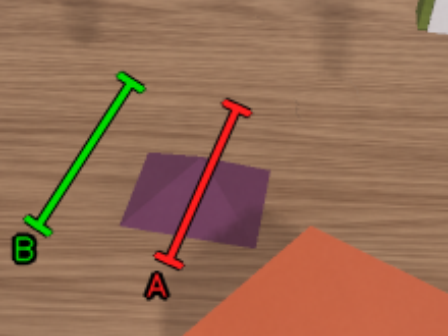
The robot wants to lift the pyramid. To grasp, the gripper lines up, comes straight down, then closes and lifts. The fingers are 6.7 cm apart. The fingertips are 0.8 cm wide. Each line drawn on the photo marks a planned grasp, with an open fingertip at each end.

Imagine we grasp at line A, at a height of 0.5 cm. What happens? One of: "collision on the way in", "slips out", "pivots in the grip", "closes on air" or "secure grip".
slips out
